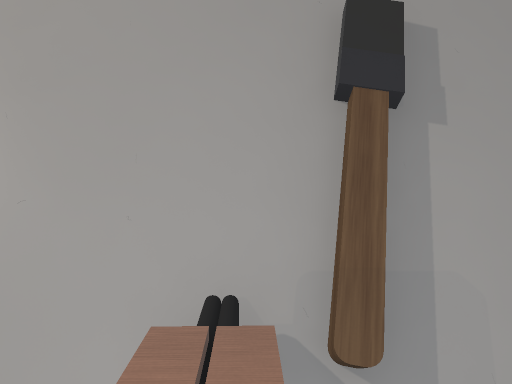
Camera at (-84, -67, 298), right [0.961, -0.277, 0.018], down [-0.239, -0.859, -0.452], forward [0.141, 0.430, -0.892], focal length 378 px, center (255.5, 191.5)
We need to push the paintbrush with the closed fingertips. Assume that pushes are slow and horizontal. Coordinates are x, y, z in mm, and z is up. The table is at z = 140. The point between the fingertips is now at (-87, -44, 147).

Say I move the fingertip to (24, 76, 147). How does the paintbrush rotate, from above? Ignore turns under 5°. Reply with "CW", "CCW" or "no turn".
CW
